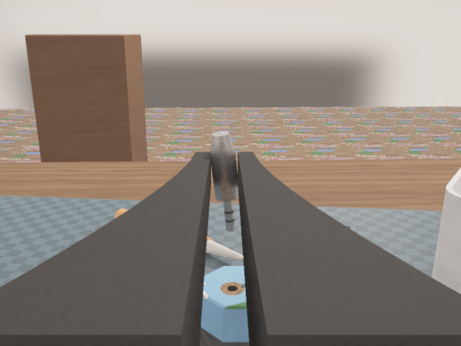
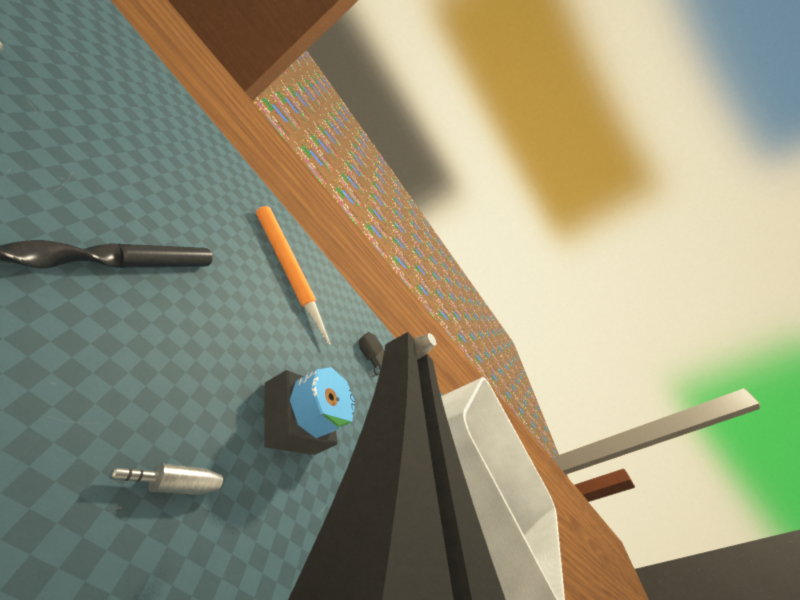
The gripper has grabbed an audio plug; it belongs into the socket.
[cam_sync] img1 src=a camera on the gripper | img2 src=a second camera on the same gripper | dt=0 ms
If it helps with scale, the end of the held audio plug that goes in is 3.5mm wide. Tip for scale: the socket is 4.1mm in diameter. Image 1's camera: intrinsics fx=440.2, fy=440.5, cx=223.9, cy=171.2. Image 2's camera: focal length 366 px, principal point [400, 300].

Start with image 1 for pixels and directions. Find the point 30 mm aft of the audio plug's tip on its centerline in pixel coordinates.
[222, 154]
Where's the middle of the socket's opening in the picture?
[232, 288]
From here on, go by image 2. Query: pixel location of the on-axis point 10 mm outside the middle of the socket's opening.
[346, 388]
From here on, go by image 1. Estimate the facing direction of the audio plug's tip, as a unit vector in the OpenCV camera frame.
[0.10, 0.93, 0.37]
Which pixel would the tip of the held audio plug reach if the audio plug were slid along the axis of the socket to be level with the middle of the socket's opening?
[230, 288]
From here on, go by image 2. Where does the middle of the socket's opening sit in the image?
[331, 396]
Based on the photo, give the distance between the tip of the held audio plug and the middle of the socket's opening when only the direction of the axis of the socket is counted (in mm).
24.7 mm
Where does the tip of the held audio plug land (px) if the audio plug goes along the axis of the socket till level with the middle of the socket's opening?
[330, 396]
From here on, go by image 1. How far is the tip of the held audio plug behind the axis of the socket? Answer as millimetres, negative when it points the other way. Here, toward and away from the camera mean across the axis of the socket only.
0.0
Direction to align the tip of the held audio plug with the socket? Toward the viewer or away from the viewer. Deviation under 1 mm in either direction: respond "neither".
neither
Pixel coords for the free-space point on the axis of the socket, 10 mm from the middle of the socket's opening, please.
[232, 265]
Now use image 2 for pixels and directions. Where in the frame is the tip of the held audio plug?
[369, 375]
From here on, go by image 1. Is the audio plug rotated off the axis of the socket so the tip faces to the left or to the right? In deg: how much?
right, 6°
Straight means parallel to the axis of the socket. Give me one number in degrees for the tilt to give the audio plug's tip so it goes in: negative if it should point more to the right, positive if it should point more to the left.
+6°
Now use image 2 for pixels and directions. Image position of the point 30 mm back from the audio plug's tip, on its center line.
[418, 347]
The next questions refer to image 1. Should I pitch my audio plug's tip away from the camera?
No.
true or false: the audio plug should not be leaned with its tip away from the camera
true
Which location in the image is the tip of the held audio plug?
[231, 230]
